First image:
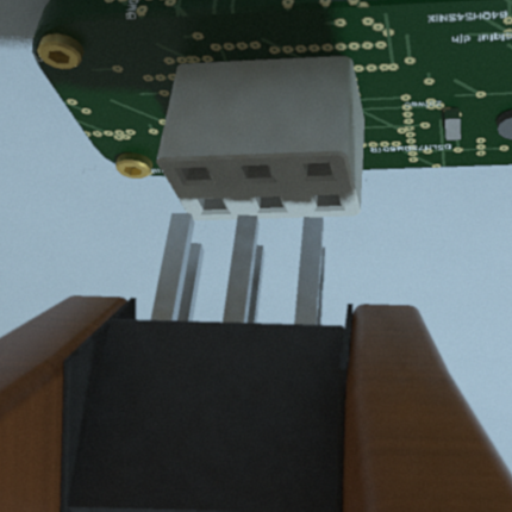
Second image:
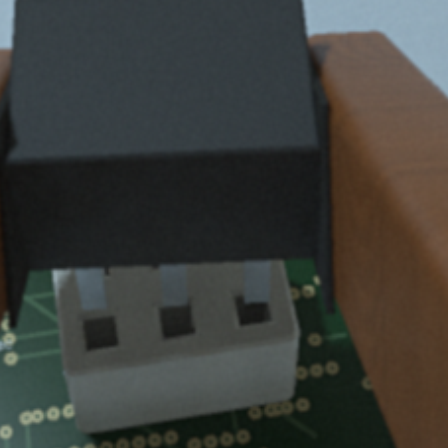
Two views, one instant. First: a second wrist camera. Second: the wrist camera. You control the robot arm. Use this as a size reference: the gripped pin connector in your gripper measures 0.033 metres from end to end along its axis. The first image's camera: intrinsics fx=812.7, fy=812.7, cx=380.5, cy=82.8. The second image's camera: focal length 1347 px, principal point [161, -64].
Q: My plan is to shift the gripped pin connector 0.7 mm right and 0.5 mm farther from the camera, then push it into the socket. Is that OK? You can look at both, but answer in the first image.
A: No. Turn the gripped pin connector 7° counterclockwise, as seen from its back end. Then make that move, and slide it straight in.
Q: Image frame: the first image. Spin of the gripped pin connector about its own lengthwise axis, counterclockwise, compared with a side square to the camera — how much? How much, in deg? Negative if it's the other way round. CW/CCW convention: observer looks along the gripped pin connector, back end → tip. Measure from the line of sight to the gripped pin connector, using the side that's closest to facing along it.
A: 9
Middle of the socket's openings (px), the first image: [262, 190]
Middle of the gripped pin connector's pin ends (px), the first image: [251, 234]
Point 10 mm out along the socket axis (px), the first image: [254, 260]
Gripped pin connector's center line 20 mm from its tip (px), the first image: [230, 397]
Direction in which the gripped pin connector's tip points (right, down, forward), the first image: [0.02, -0.79, 0.61]
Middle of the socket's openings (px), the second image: [170, 283]
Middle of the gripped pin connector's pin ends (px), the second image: [174, 257]
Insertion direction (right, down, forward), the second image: [0.04, 0.66, 0.75]
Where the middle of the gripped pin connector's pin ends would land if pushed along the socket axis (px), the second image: [176, 288]
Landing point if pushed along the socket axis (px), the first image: [258, 187]
